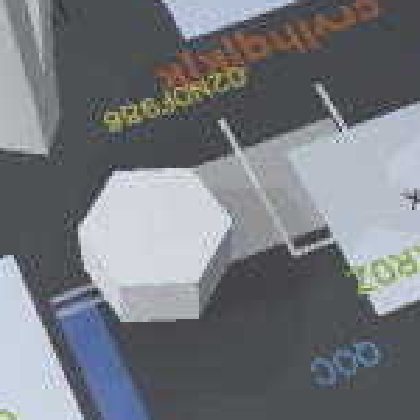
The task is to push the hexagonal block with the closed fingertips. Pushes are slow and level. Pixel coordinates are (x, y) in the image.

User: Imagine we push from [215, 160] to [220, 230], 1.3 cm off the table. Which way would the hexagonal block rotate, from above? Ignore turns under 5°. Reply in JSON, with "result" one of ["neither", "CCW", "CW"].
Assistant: {"result": "CW"}
